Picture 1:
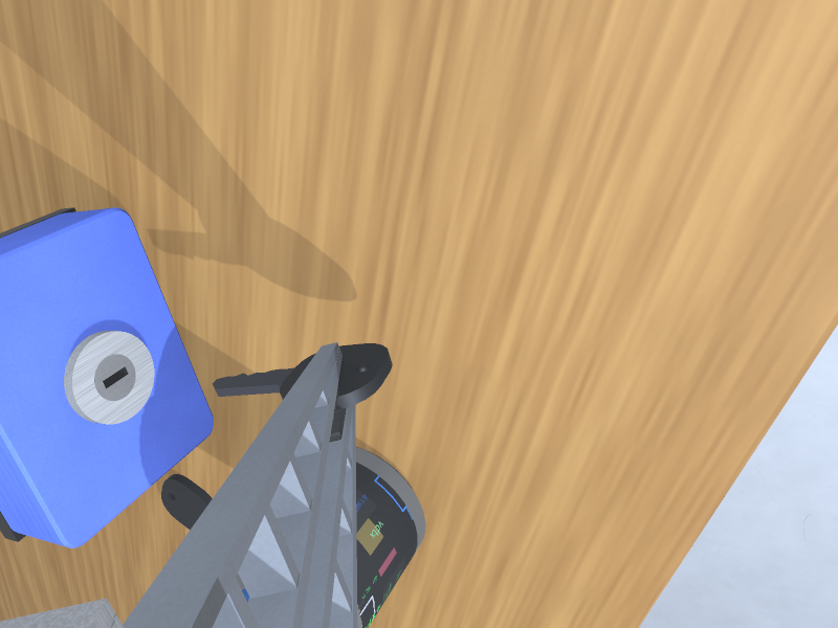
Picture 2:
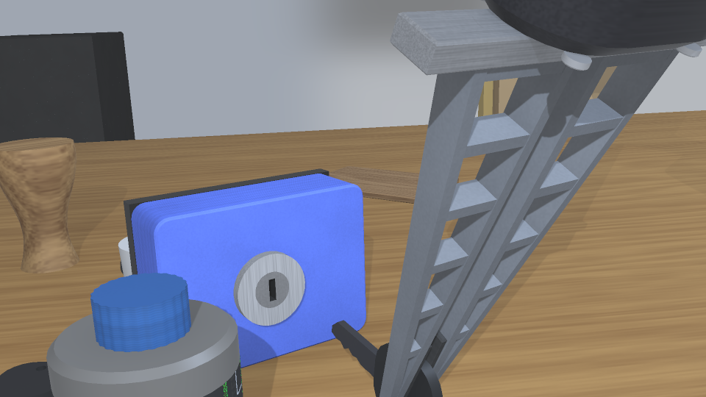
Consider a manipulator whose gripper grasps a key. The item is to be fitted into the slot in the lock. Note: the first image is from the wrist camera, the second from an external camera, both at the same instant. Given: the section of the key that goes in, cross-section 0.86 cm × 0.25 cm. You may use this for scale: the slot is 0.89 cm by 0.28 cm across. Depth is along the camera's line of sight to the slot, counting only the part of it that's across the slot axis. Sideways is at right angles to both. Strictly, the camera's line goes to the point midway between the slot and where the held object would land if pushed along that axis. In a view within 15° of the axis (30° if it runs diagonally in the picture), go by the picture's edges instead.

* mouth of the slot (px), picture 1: [115, 377]
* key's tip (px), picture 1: [216, 385]
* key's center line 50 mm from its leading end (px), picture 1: [378, 372]
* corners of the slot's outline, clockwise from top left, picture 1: [102, 381], [125, 366], [128, 373], [106, 388]
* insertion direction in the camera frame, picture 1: [-0.87, -0.01, 0.50]
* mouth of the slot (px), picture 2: [272, 289]
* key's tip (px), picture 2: [334, 327]
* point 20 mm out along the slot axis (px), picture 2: [297, 306]
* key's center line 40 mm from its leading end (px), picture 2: [410, 394]
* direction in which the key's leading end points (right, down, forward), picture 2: [-0.57, -0.36, 0.73]
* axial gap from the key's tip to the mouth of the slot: 45 mm
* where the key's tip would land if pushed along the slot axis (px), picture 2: [273, 288]
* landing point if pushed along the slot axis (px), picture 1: [113, 376]
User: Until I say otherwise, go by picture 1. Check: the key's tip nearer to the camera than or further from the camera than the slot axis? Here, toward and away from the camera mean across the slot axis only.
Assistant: nearer
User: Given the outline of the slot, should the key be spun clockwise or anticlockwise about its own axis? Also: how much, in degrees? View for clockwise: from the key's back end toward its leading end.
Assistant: 0°
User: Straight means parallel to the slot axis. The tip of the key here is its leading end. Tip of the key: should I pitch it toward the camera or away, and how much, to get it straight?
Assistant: Away, 7°
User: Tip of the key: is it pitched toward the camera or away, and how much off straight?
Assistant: Toward, 7°
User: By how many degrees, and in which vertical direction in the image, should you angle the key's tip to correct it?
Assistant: 7° up
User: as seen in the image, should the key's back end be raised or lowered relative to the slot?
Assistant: it should be lowered.
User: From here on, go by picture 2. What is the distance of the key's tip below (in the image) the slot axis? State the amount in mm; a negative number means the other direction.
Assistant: -1
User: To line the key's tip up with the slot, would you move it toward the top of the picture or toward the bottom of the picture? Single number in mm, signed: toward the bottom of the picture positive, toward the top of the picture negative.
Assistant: 1
